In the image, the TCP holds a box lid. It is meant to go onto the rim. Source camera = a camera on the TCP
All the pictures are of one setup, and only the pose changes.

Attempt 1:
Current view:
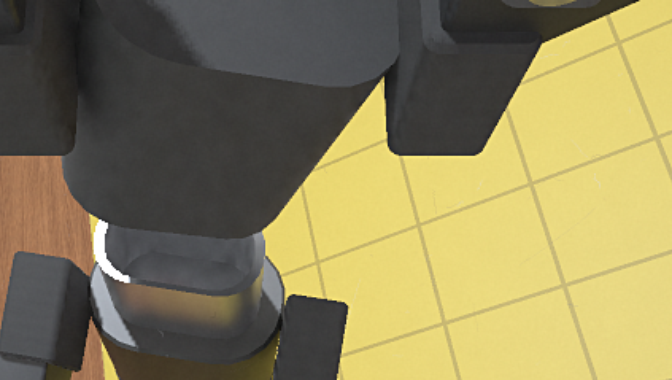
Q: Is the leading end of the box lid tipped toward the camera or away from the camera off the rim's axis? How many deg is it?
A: 4° away
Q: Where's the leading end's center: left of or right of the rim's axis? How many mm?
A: 0.9 mm right
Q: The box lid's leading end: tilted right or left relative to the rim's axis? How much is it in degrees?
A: 14° left
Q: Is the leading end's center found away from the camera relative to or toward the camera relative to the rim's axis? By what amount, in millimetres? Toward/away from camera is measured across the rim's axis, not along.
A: 3.0 mm away
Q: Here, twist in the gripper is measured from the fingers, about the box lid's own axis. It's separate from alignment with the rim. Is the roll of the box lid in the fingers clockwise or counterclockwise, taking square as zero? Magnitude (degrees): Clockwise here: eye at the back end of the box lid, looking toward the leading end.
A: 0°

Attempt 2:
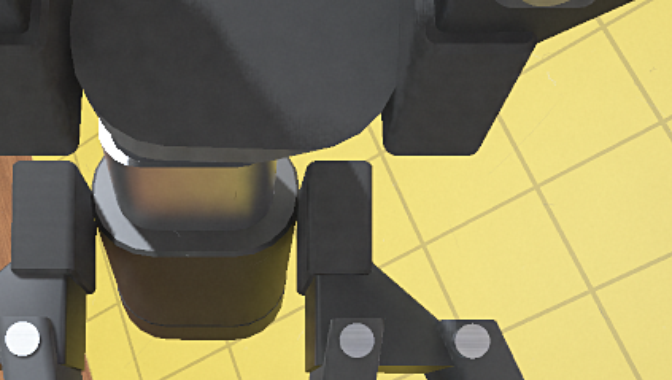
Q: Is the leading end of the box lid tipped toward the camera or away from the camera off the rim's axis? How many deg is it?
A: 28° away
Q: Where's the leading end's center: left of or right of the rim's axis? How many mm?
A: 2.6 mm right
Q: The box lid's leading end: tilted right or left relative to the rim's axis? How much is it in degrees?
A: 4° left
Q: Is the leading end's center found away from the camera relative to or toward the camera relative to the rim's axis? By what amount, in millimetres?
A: 0.2 mm toward
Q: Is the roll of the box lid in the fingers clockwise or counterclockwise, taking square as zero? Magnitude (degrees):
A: 1° clockwise

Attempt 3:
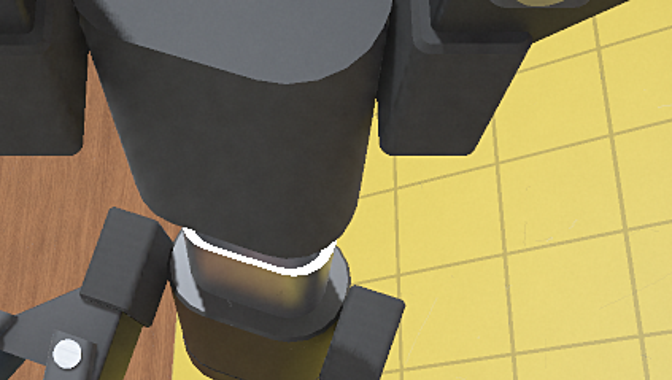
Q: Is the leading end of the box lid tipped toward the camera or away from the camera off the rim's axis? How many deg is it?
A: 0°
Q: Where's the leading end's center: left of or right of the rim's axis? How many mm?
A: 1.7 mm left
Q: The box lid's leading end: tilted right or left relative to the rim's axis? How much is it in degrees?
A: 2° right
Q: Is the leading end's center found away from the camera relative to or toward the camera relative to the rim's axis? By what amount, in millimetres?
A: 5.6 mm toward
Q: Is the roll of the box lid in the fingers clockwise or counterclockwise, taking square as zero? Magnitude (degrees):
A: 22° clockwise

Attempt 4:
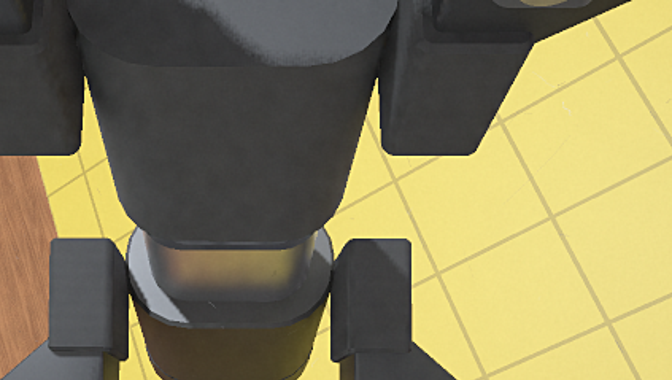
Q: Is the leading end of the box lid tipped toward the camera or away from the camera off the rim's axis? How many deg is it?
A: 0°
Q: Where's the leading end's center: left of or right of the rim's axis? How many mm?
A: 0.0 mm
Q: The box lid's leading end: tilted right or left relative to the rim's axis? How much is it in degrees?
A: 0°
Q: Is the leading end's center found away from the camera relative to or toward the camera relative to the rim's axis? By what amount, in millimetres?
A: 0.0 mm
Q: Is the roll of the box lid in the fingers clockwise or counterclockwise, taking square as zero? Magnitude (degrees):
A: 0°

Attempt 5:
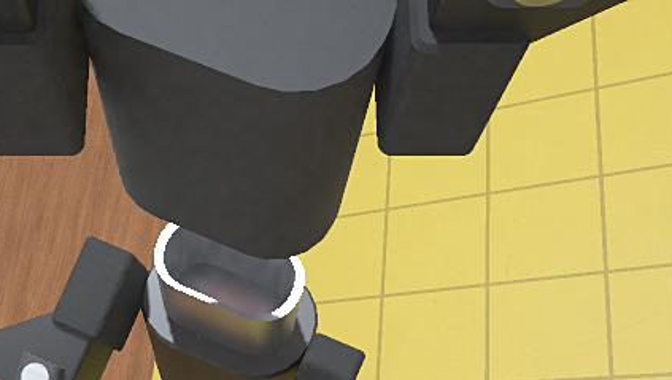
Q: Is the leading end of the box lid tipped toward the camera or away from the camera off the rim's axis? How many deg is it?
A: 0°
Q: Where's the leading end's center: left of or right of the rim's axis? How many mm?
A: 0.1 mm right
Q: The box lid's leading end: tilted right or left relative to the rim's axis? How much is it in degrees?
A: 0°
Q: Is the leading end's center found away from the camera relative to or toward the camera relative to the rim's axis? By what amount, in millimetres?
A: 0.1 mm toward
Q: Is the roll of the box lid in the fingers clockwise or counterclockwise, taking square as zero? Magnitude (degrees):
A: 24° clockwise

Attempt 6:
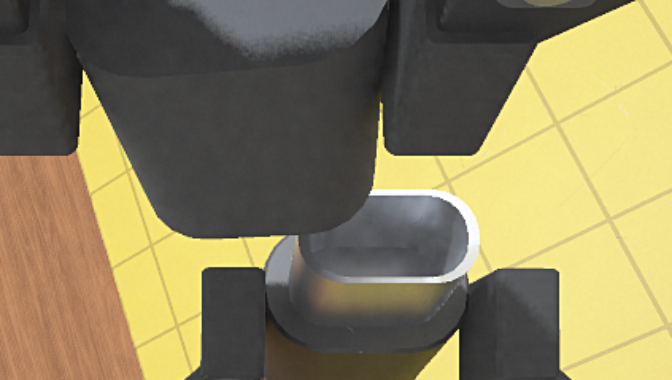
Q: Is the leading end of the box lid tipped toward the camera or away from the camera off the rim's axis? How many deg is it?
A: 2° away
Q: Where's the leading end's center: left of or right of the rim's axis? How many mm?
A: 17.7 mm left
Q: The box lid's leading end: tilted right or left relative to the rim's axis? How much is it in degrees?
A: 7° right
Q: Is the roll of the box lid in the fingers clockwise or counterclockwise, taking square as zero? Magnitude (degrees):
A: 0°

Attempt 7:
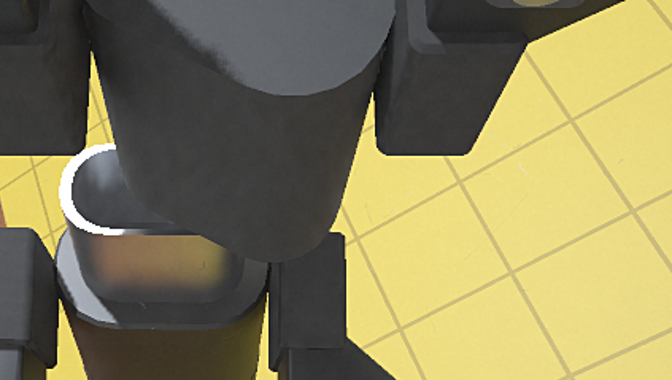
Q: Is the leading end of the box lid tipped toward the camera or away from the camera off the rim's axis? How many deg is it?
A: 6° away
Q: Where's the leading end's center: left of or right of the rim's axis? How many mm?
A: 9.2 mm right
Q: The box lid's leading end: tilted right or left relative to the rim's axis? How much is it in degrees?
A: 2° right
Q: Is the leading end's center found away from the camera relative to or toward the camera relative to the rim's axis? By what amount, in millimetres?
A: 0.4 mm toward
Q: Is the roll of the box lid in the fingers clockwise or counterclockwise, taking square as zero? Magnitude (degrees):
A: 28° clockwise
